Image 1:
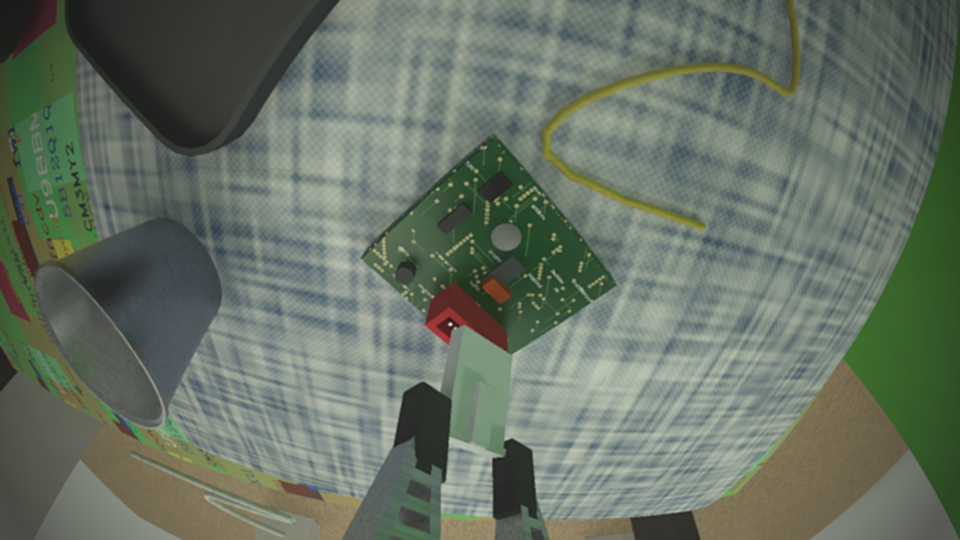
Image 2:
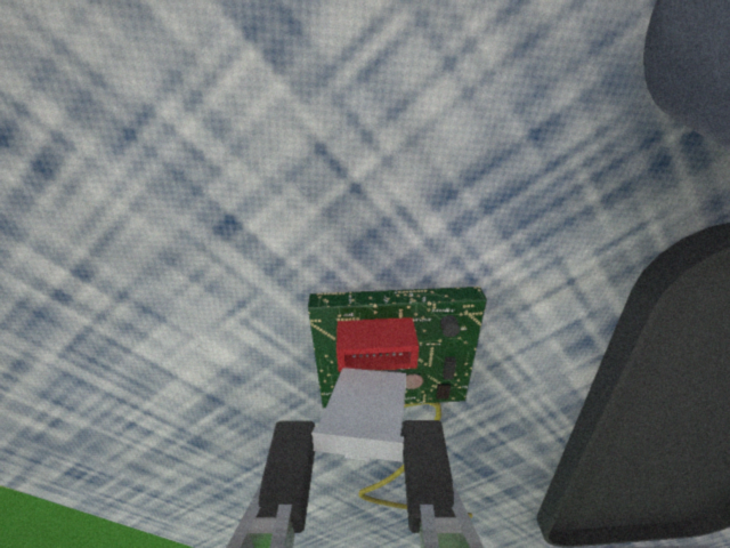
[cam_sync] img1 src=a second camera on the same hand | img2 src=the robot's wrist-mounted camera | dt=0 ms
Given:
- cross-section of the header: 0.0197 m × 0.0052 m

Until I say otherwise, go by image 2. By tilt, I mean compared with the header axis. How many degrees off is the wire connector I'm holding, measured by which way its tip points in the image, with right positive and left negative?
10°
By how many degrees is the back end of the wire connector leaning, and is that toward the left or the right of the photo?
10°, toward the left.
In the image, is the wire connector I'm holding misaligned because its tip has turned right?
Yes
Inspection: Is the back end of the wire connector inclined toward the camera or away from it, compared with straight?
The back end is inclined 19° toward the camera.
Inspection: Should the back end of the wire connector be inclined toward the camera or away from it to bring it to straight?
The back end should be inclined 19° away from the camera.
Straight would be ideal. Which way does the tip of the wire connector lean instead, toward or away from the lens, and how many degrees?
Away from the lens, 19°
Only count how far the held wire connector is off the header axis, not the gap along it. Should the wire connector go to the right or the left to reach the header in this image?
The right
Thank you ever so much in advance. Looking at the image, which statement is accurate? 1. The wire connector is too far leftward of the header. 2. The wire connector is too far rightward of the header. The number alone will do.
1
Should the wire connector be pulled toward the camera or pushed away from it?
pulled
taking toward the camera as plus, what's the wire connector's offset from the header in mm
-4.8 mm
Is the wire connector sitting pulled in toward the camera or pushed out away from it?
Pushed out away from the camera, 4.8 mm.
